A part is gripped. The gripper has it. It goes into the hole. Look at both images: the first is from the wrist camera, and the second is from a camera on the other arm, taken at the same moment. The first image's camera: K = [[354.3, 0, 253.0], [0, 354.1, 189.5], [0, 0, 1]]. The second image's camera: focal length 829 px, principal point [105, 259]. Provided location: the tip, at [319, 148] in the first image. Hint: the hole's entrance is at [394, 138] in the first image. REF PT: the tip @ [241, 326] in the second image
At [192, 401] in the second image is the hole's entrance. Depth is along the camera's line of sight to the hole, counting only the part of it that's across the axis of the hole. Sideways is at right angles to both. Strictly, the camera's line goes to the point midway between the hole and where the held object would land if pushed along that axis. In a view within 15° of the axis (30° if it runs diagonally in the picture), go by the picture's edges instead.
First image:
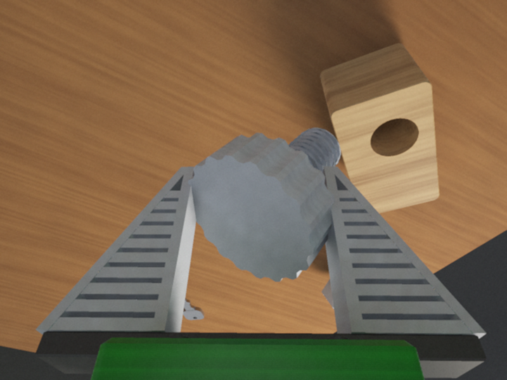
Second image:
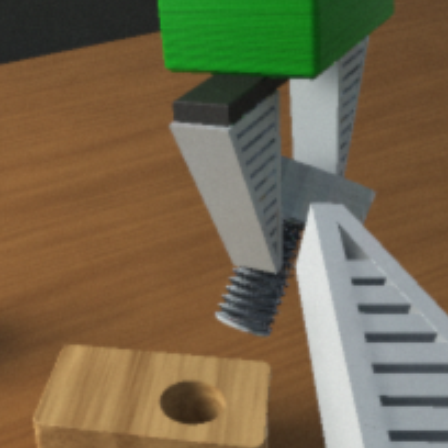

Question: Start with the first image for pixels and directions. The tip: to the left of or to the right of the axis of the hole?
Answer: Left
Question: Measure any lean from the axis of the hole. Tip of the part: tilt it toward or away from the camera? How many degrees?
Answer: Toward, 21°
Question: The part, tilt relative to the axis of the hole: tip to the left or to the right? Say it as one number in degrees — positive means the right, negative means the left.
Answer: 26
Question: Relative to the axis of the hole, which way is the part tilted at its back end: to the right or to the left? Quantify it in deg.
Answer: Left, 26°
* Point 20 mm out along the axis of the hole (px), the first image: [407, 167]
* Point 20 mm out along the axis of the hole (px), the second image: [191, 351]
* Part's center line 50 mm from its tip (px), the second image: [296, 185]
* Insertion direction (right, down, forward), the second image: [0.06, 0.85, 0.52]
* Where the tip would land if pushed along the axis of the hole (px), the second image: [241, 344]
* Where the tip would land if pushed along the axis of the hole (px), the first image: [317, 137]
